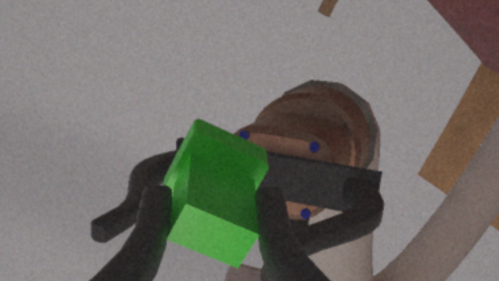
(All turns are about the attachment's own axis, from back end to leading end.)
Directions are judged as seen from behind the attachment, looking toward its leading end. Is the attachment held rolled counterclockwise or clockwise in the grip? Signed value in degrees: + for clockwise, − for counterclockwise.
25

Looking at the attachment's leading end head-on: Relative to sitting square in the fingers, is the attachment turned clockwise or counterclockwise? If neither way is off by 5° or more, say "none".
counterclockwise

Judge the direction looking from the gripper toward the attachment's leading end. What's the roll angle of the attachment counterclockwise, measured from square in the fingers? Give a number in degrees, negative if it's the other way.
-25

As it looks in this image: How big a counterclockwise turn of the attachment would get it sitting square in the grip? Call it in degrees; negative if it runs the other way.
25
